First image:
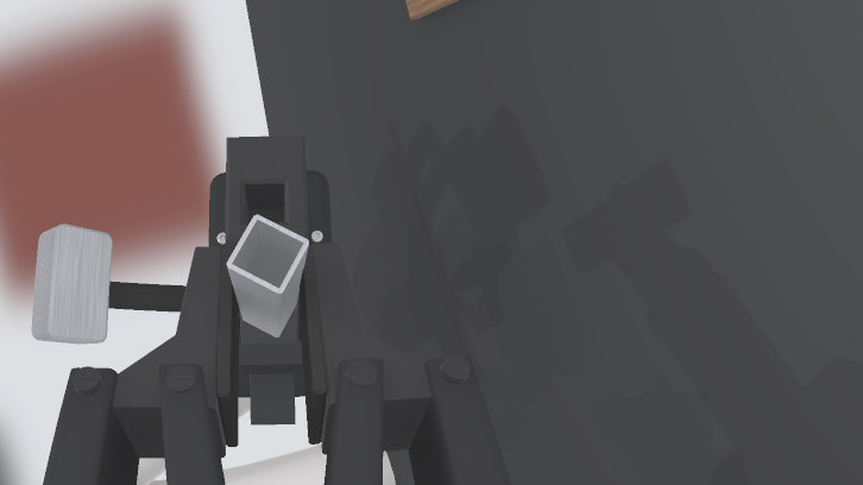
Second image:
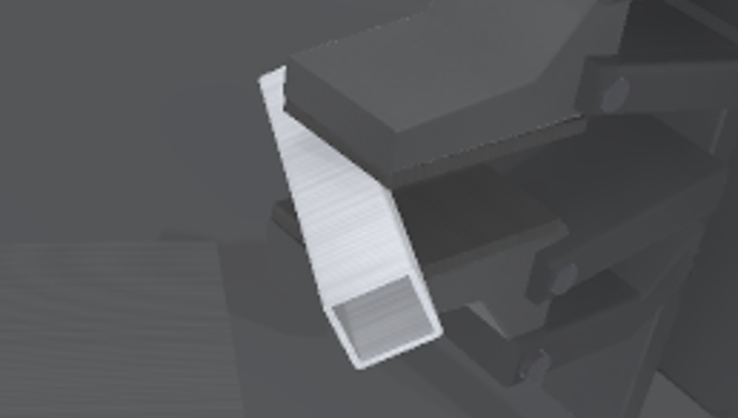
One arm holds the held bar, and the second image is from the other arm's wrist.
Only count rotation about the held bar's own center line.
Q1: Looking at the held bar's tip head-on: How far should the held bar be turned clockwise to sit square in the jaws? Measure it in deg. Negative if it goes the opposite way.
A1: +30
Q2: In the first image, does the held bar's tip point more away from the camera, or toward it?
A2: away
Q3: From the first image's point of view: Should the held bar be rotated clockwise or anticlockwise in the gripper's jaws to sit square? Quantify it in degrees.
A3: anticlockwise, 30°
